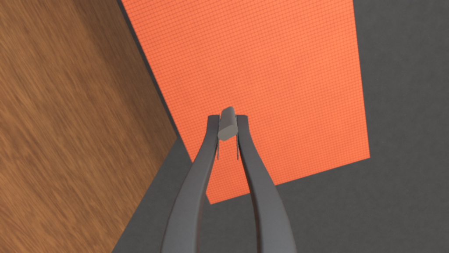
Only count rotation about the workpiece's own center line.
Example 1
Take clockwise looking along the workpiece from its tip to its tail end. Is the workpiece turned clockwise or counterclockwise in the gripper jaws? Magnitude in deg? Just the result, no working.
clockwise, 29°
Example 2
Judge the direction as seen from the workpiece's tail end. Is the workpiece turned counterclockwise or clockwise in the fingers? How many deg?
counterclockwise, 29°
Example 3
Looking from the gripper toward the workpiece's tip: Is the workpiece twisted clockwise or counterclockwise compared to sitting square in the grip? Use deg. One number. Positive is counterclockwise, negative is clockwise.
29
